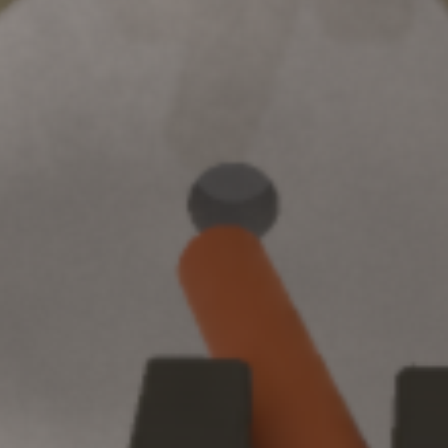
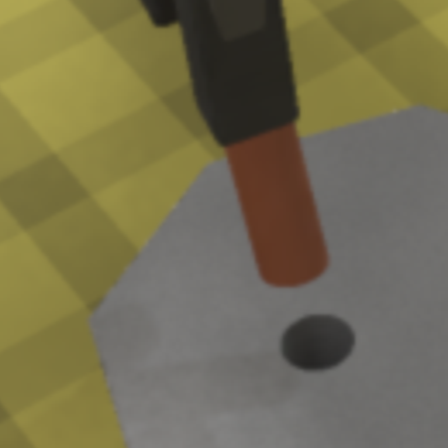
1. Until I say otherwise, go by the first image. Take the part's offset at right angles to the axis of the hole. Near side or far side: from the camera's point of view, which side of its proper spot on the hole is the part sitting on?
Near side
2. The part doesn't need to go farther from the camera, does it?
Yes, it does.
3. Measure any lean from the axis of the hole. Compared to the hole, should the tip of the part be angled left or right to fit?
Right.
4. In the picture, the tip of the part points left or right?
left
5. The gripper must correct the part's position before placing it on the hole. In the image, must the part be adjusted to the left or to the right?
To the right
